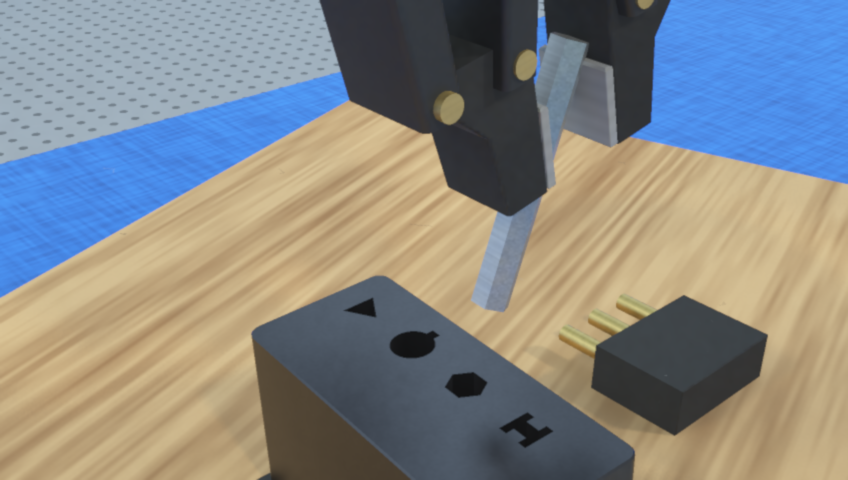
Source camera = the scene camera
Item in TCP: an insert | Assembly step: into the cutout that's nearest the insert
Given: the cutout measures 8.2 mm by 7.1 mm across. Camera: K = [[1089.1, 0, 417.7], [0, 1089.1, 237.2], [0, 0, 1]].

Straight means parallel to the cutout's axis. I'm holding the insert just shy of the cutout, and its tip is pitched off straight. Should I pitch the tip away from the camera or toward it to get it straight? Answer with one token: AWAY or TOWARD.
AWAY
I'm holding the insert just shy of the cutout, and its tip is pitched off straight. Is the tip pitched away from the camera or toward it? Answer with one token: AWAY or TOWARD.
TOWARD
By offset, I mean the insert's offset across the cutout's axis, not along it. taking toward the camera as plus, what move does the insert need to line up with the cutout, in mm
+2 mm
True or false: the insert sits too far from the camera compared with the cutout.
True
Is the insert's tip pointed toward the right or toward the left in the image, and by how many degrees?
Toward the left, 16°
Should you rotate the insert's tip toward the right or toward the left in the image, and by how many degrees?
Toward the right, 16°
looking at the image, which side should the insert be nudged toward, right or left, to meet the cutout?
left
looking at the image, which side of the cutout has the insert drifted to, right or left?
right
